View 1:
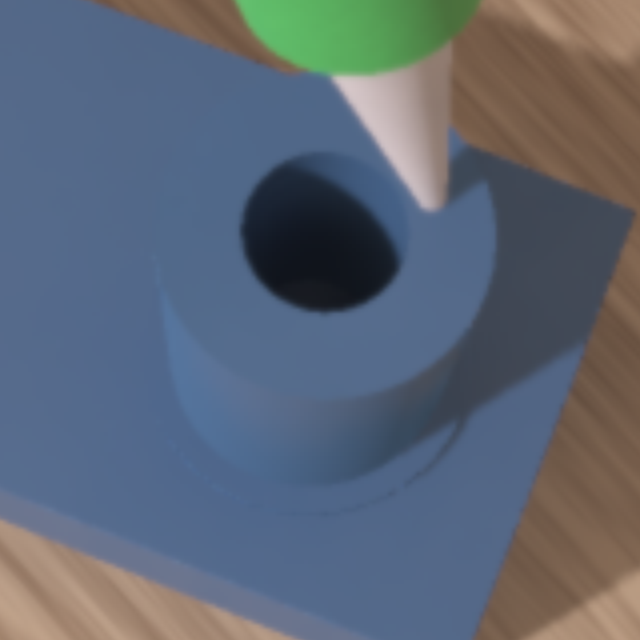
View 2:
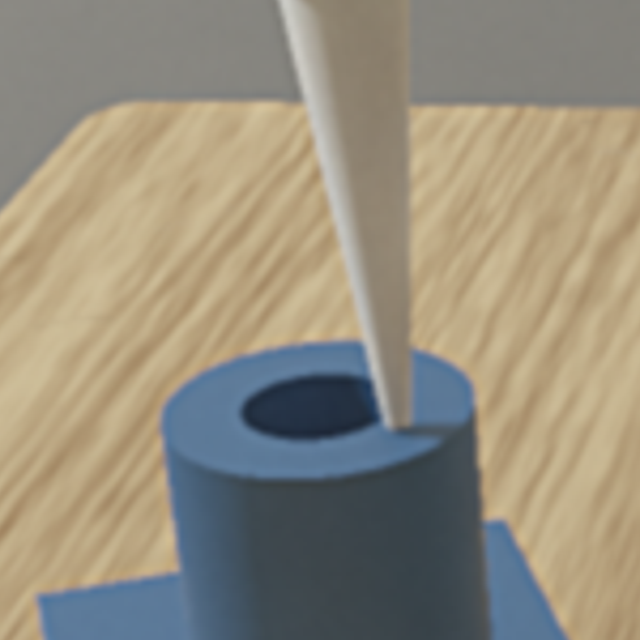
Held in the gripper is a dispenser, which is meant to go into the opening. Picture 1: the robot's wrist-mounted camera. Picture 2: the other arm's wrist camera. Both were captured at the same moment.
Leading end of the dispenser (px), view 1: (432, 197)
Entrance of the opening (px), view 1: (325, 231)
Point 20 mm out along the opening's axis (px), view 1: (340, 118)
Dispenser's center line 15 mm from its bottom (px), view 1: (402, 94)
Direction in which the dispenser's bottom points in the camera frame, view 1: [0.19, 0.22, 0.96]
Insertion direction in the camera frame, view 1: [0.00, 0.15, 0.99]
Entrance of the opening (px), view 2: (317, 406)
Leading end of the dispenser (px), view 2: (399, 424)
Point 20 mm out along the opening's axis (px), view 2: (288, 111)
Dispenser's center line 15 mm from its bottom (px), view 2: (369, 189)
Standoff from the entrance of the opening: 0.3 mm
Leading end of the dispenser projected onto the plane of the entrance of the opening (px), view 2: (399, 429)
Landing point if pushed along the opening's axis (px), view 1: (432, 199)

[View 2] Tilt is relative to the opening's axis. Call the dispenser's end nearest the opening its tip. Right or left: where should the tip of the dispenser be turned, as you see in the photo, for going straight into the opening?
left

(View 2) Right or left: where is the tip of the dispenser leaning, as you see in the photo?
right

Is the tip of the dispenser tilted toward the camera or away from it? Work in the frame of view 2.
toward

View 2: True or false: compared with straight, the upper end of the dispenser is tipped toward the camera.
False

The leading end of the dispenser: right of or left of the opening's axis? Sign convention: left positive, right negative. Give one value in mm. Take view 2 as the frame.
-5.1

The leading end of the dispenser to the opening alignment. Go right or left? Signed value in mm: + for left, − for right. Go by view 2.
5.1

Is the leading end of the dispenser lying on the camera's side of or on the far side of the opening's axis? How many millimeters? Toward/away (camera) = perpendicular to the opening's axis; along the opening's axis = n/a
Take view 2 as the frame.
4.5 mm to the camera's side

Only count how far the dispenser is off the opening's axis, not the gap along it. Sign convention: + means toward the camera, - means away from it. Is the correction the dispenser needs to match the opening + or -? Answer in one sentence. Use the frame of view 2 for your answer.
The correction is -.

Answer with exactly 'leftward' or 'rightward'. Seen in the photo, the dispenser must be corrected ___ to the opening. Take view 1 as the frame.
leftward
